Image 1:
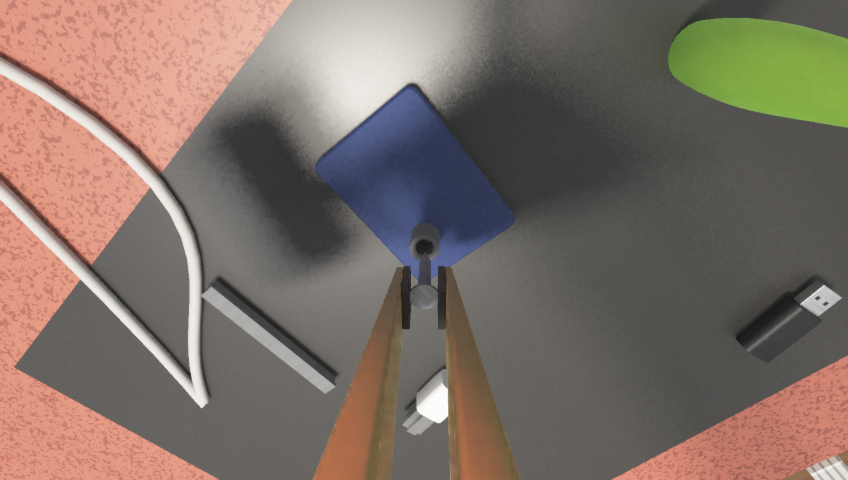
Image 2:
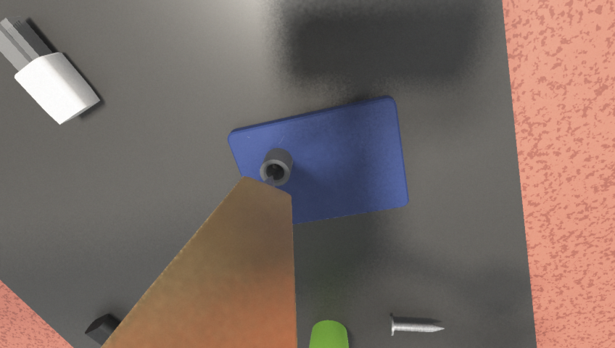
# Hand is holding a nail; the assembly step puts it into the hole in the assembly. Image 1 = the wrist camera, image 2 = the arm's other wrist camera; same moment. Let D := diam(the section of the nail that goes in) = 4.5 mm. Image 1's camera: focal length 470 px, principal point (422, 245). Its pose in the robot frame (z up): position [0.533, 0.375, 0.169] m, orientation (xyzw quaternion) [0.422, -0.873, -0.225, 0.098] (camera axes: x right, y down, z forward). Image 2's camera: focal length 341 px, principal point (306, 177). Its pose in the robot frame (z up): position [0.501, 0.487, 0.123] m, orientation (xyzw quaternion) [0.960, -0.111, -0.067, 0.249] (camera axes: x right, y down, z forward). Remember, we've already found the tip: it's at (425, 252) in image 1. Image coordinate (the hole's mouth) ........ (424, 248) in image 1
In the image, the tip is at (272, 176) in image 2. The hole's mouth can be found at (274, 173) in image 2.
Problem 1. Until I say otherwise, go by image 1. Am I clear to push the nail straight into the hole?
Yes. It's lined up and straight, so slide it straight in.
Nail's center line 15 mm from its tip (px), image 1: (424, 274)
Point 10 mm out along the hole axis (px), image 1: (424, 261)
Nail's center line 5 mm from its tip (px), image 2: (269, 182)
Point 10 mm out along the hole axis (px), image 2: (270, 186)
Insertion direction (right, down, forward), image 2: [0.07, -0.49, 0.87]
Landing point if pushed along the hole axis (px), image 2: (273, 173)
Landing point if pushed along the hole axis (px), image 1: (425, 249)
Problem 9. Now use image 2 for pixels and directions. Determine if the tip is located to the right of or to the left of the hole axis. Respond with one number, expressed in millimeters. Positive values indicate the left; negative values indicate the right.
1
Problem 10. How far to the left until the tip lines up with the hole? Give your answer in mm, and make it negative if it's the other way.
-1
